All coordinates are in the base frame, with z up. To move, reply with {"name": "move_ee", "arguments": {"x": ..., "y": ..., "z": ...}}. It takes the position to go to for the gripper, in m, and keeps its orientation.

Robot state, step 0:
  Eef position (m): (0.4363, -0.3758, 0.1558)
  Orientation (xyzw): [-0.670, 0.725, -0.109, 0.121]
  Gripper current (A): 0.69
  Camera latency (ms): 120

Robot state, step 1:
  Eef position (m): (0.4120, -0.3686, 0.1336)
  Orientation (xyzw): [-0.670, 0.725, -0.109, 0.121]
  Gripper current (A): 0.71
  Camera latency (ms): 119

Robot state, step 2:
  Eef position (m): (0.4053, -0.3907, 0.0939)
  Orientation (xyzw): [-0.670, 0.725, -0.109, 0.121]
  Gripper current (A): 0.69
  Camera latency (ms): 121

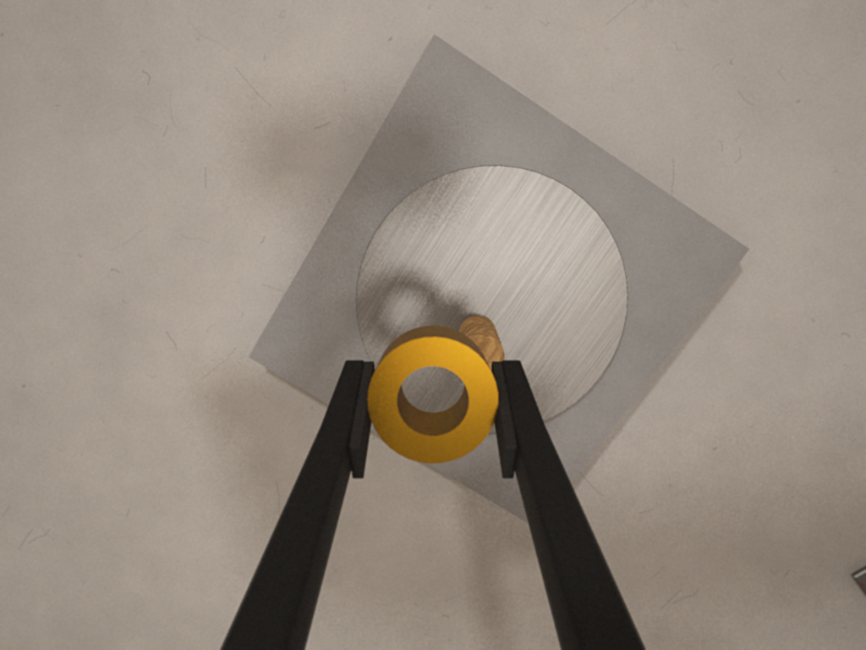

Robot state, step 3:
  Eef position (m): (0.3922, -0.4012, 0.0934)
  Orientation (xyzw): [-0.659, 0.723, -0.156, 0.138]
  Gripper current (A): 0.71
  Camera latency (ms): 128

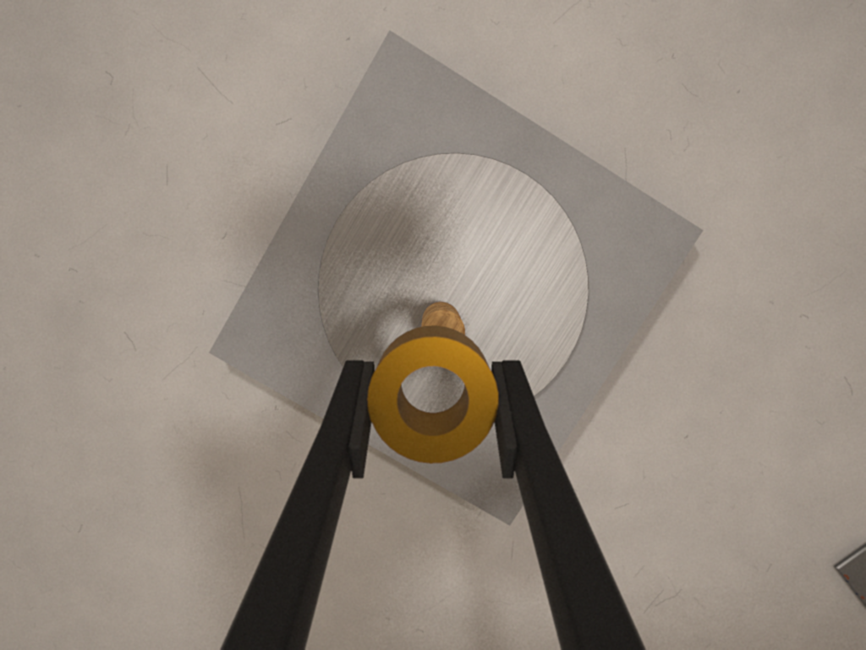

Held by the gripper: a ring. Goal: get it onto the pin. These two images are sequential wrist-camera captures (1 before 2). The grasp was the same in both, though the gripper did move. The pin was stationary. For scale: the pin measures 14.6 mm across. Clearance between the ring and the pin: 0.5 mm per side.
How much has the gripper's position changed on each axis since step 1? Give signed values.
(-0.0198, -0.0326, -0.0402)
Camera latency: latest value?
128 ms
